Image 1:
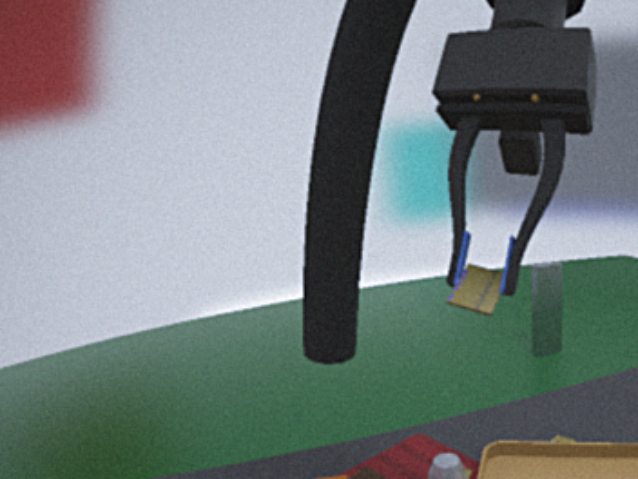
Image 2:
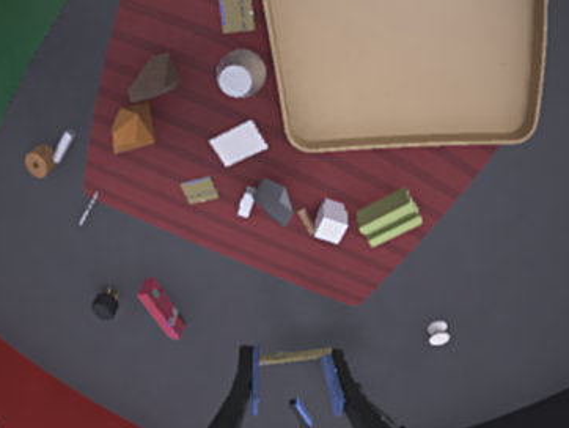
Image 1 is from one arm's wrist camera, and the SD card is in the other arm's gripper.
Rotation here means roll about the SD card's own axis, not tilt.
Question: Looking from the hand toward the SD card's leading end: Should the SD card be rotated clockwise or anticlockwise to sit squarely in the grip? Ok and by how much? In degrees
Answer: Clockwise, 9°
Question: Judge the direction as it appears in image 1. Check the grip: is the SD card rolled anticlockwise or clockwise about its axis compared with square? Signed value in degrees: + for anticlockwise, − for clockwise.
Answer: -9
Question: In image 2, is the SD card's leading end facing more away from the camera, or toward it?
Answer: Away
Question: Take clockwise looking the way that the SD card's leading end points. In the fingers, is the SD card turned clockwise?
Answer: No
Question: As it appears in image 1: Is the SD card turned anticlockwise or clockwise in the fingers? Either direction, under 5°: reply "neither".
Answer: Clockwise
